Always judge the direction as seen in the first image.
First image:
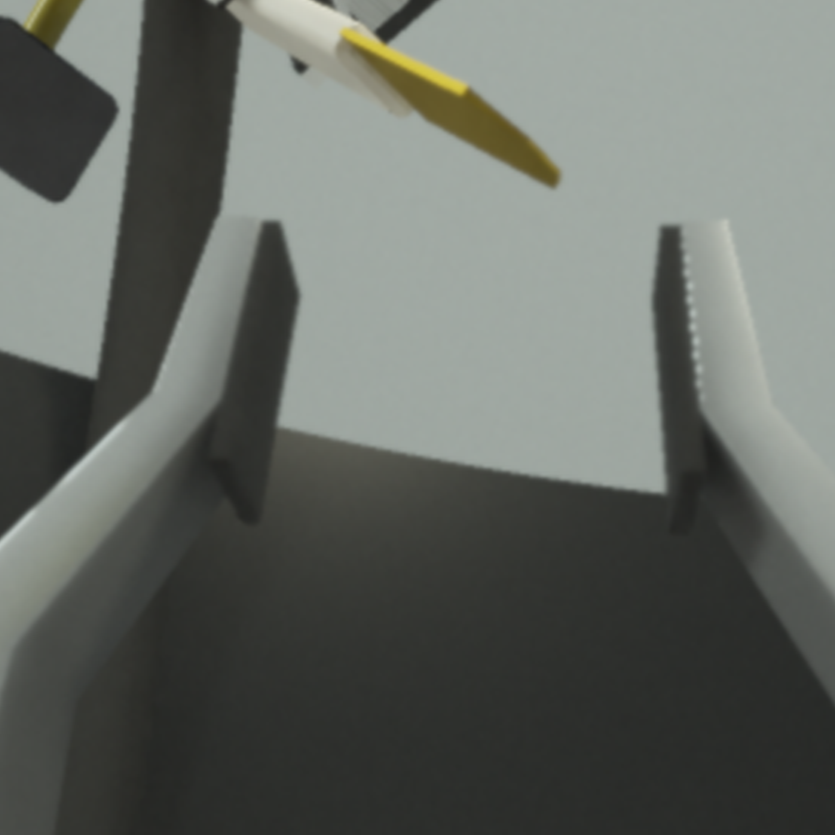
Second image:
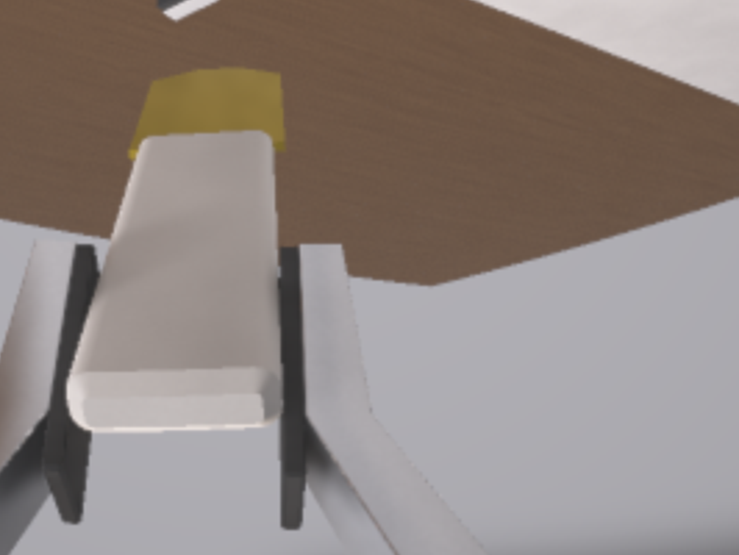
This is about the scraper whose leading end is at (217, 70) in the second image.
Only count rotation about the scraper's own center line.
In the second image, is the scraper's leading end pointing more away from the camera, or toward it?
Away
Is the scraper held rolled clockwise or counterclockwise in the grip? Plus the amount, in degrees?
Clockwise, 3.7°
